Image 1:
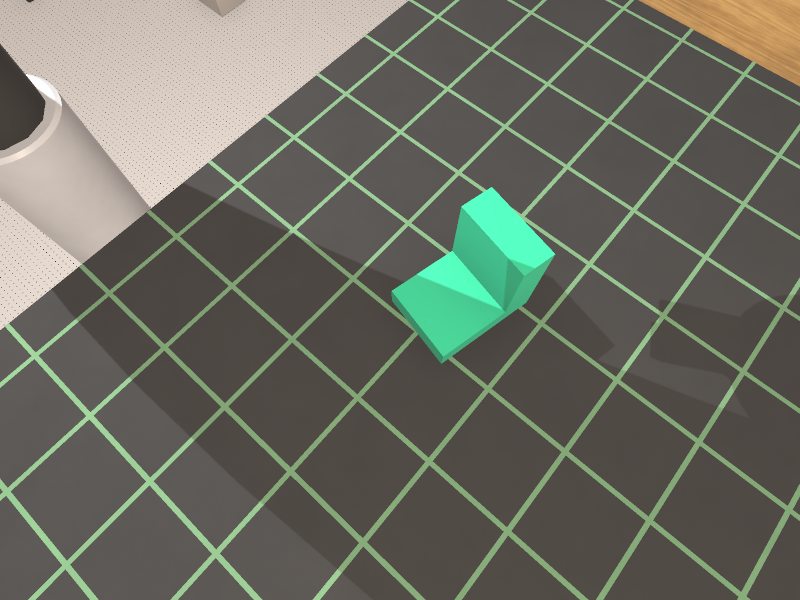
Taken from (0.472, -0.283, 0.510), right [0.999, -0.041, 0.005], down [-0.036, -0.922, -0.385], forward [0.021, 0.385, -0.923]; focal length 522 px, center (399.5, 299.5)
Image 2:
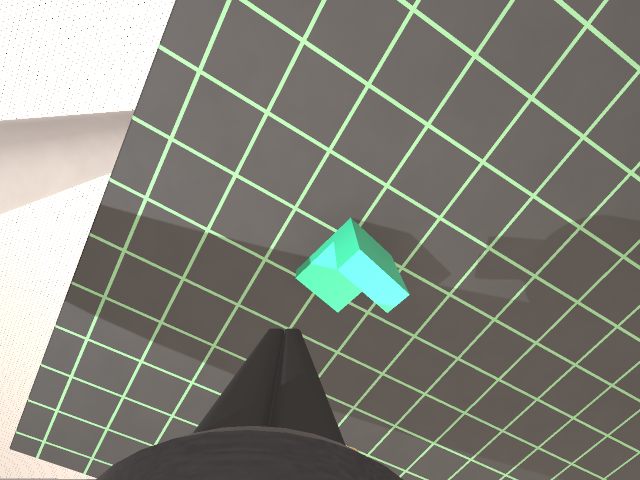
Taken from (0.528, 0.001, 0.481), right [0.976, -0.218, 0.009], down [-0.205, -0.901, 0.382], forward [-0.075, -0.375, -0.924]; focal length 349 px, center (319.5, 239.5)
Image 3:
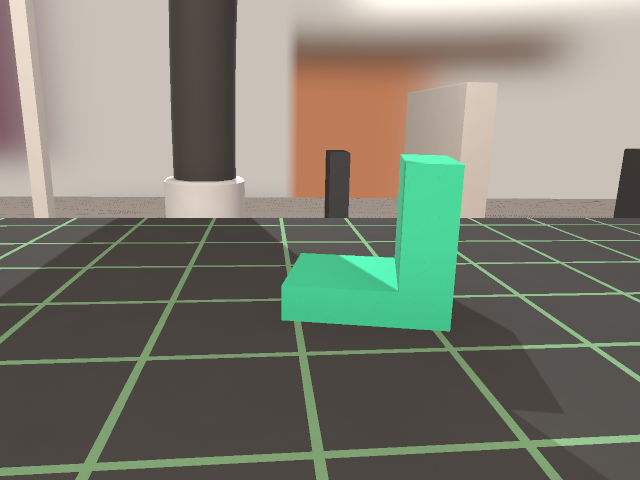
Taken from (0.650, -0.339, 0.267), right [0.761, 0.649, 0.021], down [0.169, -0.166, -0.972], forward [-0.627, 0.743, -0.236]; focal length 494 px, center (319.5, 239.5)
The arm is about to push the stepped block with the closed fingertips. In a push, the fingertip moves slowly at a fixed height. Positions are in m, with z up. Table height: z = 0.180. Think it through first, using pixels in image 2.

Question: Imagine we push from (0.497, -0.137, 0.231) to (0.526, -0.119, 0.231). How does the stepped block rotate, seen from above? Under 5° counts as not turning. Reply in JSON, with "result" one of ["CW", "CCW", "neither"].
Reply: Center of mass: (356, 266)
Path: (318, 283) to (348, 256)
Looking along the push, its line passes 0.022 m left of the center of mass.
Pushing on the left turns it clockwise.
Answer: {"result": "CW"}
